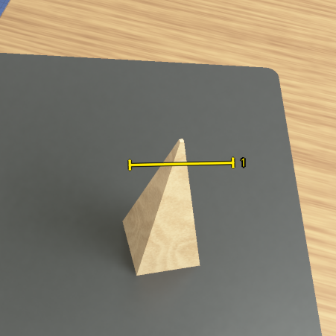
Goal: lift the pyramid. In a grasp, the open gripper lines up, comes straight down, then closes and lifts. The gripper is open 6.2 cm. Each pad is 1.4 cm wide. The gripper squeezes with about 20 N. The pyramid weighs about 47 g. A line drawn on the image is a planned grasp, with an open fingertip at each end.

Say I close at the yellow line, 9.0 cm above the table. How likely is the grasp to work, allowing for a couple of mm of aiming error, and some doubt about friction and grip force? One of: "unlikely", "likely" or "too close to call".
likely
